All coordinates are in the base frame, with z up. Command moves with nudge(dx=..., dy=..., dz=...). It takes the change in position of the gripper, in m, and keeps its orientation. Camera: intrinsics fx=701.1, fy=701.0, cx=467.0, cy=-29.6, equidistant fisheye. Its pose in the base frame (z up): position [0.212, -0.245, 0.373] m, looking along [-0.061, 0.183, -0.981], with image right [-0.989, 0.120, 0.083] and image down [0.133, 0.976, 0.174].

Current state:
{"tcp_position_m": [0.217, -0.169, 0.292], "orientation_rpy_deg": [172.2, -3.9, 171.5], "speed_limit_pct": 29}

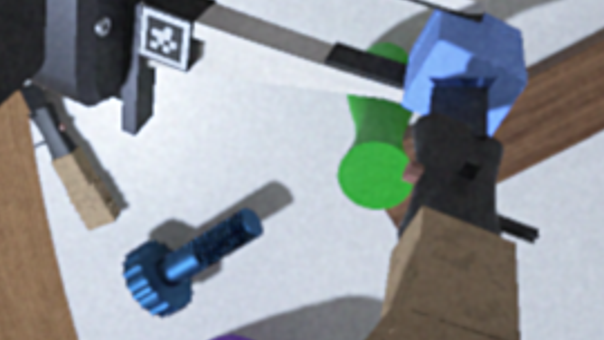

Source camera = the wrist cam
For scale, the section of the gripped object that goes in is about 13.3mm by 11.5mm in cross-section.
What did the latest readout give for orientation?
[172.2, -3.9, 171.5]
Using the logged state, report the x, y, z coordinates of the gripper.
[0.217, -0.169, 0.292]
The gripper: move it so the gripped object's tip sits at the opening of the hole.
nudge(dx=-0.001, dy=0.000, dz=-0.002)
